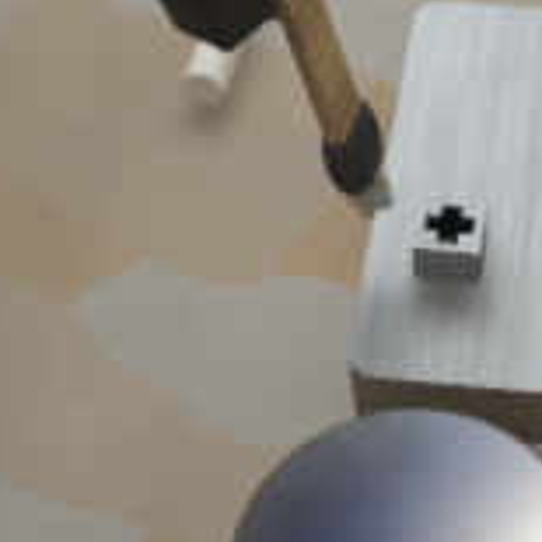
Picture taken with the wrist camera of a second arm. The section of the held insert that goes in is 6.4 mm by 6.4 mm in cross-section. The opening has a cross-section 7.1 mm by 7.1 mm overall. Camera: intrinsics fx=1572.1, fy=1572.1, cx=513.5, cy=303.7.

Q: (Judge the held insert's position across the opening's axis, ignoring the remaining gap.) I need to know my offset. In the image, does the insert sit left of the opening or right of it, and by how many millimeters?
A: Left of it, 11 mm
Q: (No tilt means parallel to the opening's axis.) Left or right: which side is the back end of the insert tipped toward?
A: Left
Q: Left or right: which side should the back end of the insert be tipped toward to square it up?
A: Right
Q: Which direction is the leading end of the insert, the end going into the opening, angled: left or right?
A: right
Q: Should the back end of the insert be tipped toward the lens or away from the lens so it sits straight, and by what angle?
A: Toward the lens, 4.0°
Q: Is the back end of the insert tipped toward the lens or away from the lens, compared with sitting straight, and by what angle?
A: Away from the lens, 4.0°
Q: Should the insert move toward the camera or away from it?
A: toward
